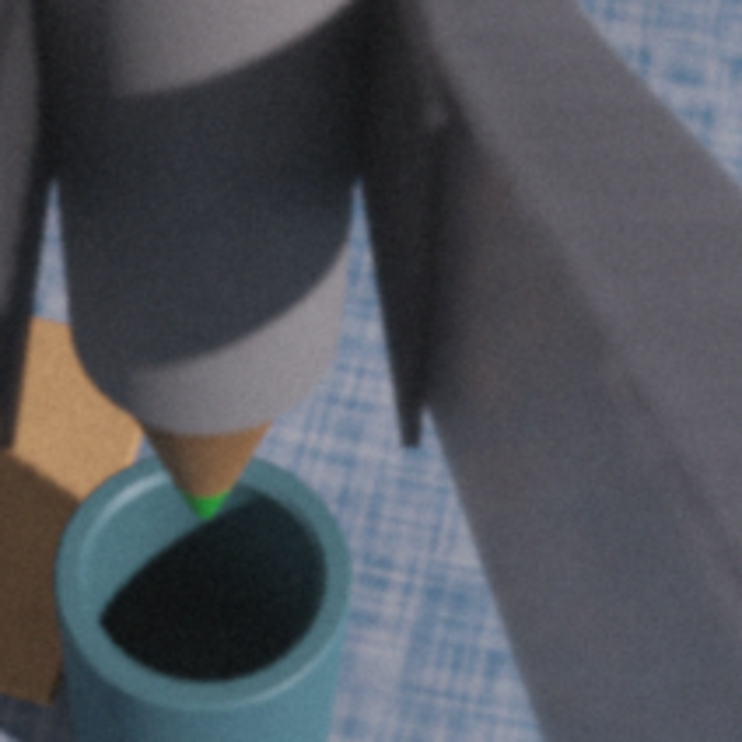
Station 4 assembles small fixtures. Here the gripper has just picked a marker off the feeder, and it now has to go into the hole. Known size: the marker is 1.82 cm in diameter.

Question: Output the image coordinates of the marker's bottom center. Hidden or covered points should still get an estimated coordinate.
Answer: [203, 507]
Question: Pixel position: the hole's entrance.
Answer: [202, 572]
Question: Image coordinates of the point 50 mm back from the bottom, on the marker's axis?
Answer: [206, 92]
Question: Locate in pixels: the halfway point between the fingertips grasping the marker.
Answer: [205, 22]
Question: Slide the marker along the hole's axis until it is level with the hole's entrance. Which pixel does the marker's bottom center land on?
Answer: [202, 570]
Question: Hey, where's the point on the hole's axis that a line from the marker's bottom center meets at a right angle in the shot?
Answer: [203, 509]
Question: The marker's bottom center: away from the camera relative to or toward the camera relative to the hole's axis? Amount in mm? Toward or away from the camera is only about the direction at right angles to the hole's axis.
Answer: Away, 0.2 mm
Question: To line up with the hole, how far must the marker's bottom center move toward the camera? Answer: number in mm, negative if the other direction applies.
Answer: 0.2
